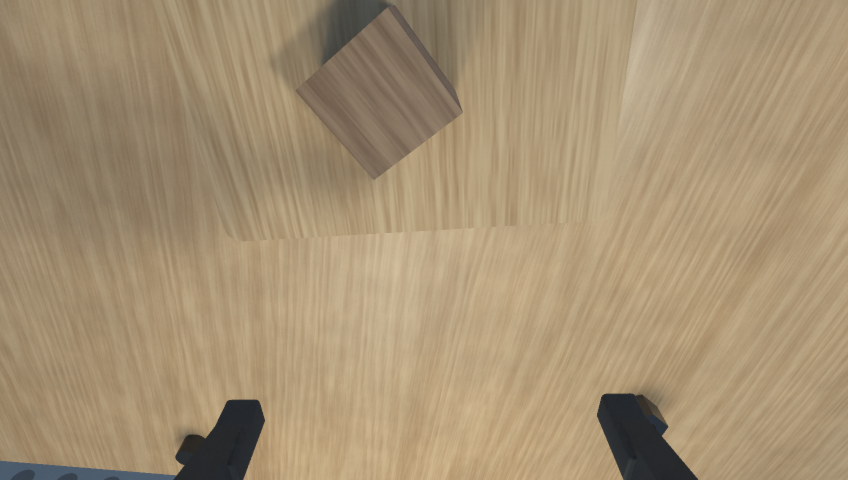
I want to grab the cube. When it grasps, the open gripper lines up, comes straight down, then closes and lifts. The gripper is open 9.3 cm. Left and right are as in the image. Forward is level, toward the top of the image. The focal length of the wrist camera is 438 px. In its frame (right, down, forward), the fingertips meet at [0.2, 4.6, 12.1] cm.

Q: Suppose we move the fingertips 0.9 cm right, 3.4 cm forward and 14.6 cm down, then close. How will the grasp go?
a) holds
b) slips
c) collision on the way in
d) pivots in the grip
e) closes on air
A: c

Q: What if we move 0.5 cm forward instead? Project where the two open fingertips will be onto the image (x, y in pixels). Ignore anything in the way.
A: [259, 397] and [602, 391]

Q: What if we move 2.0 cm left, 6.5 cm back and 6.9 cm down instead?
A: [291, 384] and [481, 381]

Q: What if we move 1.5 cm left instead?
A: [210, 410] and [545, 404]

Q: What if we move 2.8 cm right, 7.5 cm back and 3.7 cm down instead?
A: [384, 457] and [599, 453]

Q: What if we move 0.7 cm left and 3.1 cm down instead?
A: [272, 334] and [546, 329]
